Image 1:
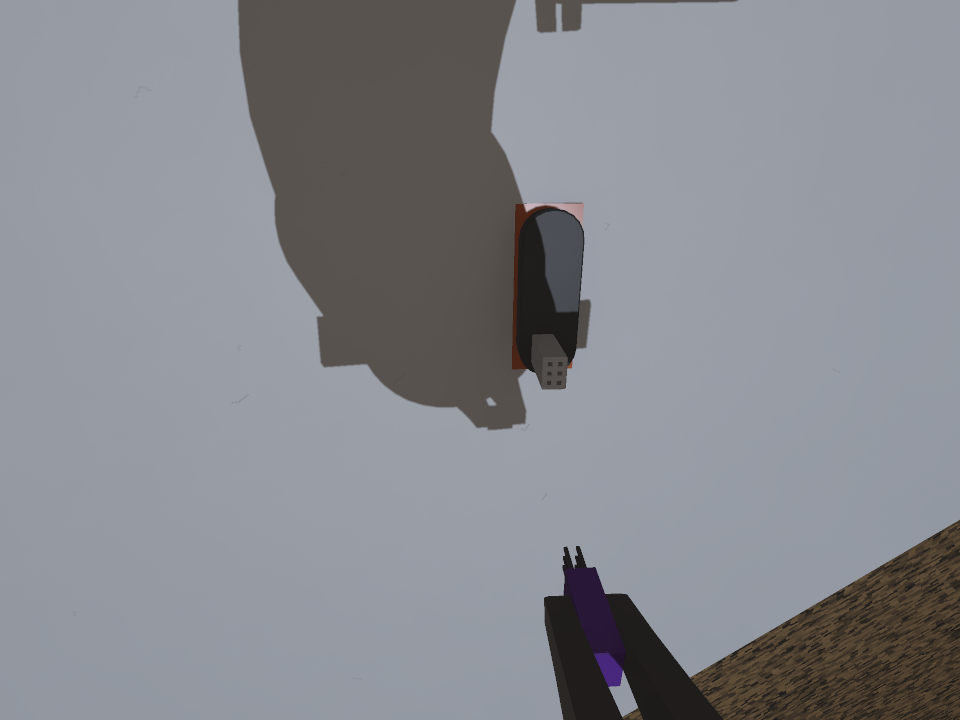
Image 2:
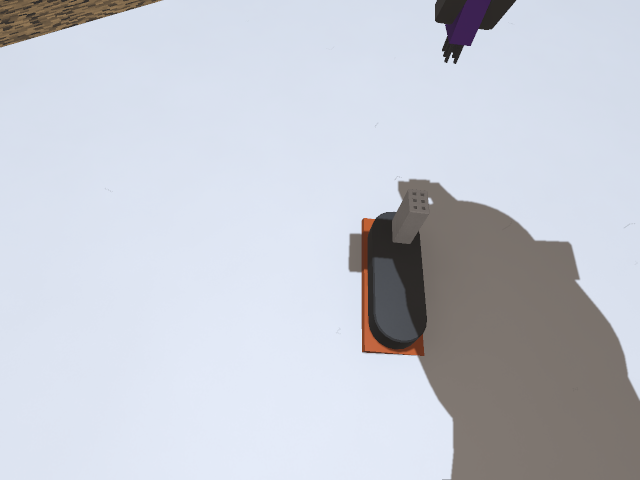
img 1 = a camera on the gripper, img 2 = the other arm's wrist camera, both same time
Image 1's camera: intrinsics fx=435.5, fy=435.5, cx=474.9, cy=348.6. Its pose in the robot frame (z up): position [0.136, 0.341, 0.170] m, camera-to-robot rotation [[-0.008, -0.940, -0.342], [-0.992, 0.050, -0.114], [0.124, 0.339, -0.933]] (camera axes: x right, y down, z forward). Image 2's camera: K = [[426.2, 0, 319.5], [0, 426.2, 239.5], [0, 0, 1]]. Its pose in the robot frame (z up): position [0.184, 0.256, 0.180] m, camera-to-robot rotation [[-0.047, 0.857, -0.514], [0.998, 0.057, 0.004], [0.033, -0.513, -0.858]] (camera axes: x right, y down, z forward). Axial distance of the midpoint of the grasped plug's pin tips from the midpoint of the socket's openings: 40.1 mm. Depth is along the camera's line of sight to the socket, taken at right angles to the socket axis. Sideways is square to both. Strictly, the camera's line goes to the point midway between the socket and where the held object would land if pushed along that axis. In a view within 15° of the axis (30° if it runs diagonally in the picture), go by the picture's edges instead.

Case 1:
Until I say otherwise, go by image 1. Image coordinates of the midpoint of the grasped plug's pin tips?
[570, 557]
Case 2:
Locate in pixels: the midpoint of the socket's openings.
[554, 373]
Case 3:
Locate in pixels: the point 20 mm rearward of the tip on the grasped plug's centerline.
[591, 624]
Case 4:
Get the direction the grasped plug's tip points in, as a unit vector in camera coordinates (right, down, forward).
[-0.05, -0.37, 0.93]
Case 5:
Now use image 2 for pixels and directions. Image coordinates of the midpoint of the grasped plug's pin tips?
[448, 56]
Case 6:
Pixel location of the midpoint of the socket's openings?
[419, 200]
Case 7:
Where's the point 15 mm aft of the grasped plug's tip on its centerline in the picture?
[464, 18]
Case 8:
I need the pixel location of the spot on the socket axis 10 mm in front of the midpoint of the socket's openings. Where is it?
[427, 186]
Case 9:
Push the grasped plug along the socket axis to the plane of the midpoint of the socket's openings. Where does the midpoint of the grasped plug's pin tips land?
[415, 131]
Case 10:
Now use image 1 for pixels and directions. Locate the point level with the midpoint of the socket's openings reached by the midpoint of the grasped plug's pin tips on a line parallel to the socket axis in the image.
[546, 471]
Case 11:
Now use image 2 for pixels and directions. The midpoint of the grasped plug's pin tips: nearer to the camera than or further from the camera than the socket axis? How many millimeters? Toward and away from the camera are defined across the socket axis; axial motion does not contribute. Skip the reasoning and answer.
36.7 mm further
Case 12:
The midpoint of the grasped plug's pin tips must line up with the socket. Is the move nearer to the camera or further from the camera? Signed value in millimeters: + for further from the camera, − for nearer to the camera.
-36.7
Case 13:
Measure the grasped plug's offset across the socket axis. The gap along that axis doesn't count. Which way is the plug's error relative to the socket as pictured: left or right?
Left
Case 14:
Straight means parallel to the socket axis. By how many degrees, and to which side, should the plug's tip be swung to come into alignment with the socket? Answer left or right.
2 degrees, left
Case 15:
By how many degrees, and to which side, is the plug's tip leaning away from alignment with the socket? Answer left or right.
2 degrees, right
